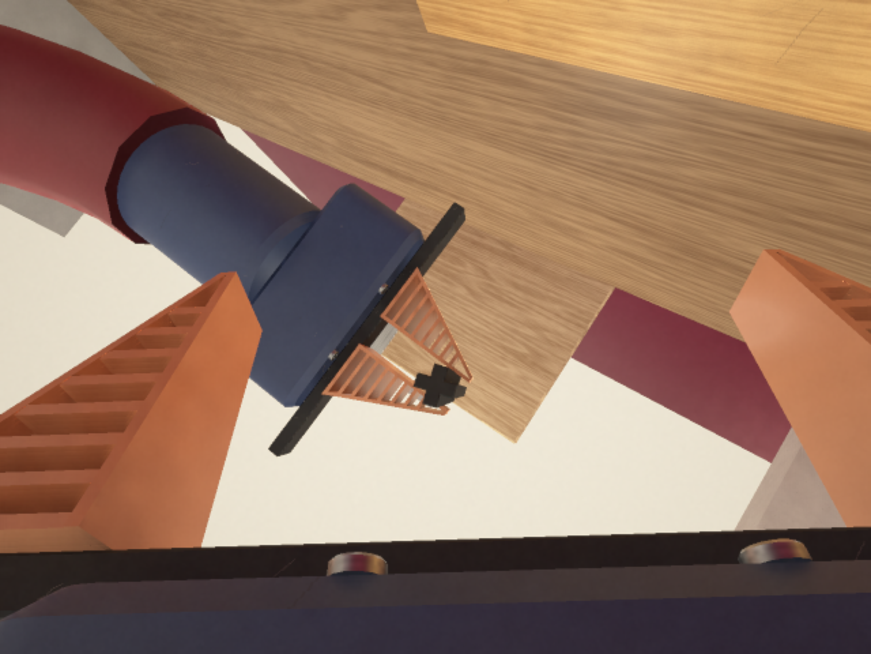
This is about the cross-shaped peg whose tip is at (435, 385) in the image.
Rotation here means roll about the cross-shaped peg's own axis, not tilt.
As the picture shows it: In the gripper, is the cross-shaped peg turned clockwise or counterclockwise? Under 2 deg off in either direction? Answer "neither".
Counterclockwise
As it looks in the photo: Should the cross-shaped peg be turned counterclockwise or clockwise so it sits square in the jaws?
Clockwise
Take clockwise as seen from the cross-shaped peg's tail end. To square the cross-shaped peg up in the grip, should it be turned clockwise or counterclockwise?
Counterclockwise
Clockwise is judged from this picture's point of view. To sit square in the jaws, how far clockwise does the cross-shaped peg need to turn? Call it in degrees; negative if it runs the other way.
20
